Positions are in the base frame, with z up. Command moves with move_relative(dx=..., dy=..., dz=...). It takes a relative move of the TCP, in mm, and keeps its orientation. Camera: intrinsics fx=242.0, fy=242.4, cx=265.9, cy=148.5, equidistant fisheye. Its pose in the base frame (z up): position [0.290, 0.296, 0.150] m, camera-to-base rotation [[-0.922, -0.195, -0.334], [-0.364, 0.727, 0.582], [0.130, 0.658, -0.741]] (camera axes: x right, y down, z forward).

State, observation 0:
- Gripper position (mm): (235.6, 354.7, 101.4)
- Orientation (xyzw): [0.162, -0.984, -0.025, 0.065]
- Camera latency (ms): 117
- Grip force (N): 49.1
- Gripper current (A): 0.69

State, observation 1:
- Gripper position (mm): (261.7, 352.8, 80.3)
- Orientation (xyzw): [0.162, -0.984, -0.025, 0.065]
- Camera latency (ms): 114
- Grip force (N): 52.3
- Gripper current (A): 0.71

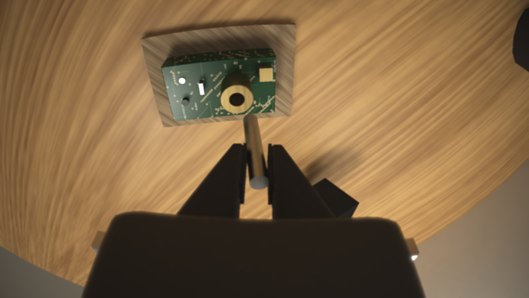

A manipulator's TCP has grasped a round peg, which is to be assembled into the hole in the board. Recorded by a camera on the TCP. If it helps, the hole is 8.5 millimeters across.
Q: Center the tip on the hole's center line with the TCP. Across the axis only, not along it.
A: move_relative(dx=5.6, dy=1.3, dz=0.0)
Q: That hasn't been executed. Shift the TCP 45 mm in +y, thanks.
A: move_relative(dx=0.0, dy=45.0, dz=0.0)
